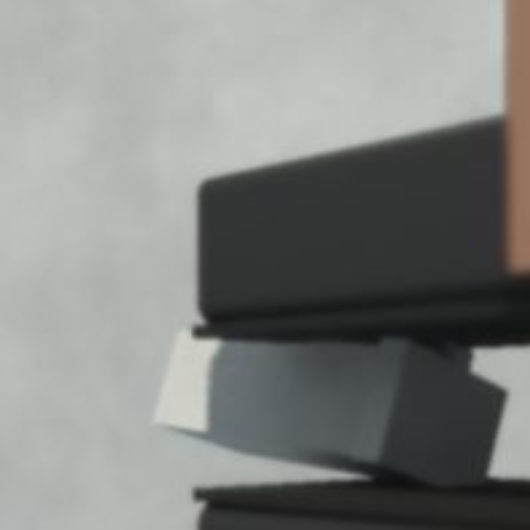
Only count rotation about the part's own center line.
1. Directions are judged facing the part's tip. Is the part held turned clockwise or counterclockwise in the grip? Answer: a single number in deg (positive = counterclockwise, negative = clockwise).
+15.7
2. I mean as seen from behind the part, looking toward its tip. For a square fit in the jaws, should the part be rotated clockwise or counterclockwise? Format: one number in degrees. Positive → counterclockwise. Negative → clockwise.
+15.7
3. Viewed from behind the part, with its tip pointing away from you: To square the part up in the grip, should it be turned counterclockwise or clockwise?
Counterclockwise
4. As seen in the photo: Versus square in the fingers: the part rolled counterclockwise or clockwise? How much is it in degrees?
15.7° clockwise
